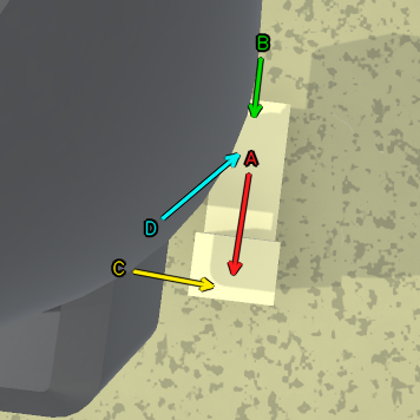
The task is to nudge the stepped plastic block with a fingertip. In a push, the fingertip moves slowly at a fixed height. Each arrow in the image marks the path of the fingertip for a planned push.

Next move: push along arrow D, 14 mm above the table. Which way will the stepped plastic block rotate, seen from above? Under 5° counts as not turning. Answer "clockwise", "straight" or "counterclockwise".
clockwise
